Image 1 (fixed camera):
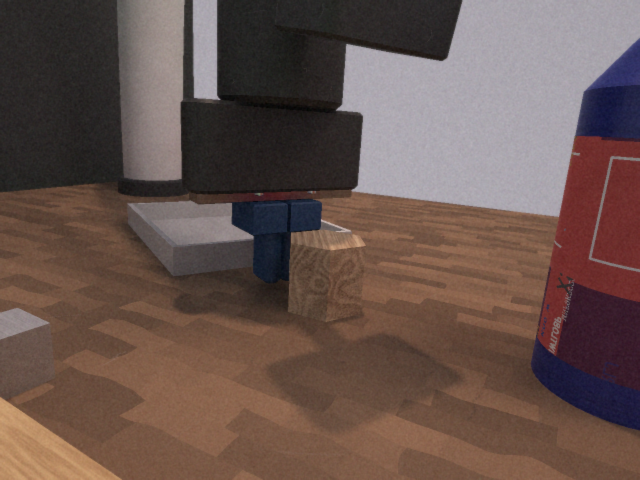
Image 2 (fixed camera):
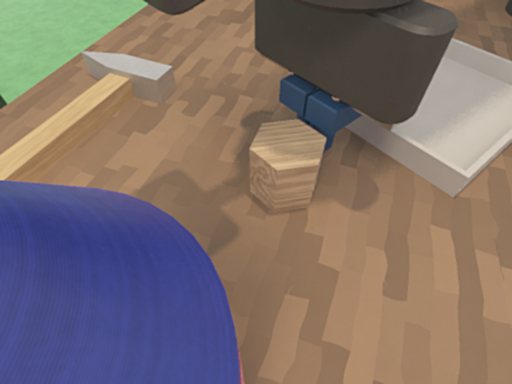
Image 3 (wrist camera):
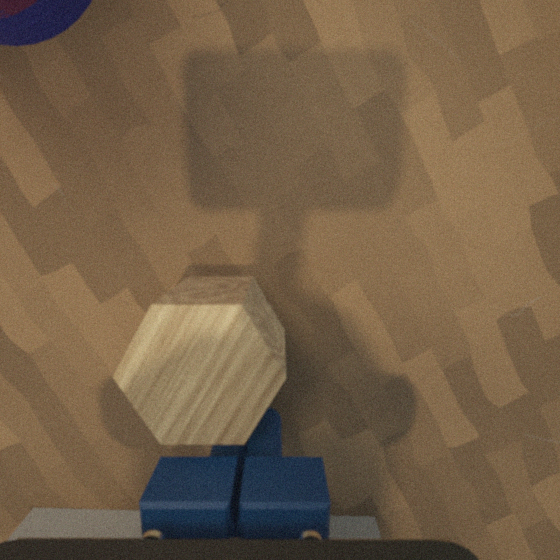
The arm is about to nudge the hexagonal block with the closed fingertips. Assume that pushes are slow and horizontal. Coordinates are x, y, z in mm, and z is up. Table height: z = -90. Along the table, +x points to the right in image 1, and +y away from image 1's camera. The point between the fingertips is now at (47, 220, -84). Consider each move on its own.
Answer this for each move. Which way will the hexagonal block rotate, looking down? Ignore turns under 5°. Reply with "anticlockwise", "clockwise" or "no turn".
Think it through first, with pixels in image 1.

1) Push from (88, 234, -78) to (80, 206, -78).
Center of mass: (324, 272)
Path: (340, 265) to (328, 279)
The line of the push goes through the center of mass.
That leaves almost no lever to turn it.
Answer: no turn

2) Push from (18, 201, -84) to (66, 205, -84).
Center of mass: (324, 272)
Path: (219, 284) to (304, 286)
Looking along the push, its line passes 11 mm left of the center of mass.
Pushing on the left turns it clockwise.
Answer: clockwise

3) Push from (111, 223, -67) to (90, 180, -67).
Center of mass: (324, 272)
Path: (380, 254) to (351, 275)
Looking along the push, its line passes 18 mm left of the center of mass.
Pushing on the left turns it clockwise.
Answer: clockwise

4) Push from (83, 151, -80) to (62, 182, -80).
Center of mass: (324, 272)
Path: (337, 321) to (295, 294)
Looking along the push, its line passes 19 mm left of the center of mass.
Pushing on the left turns it clockwise.
Answer: clockwise
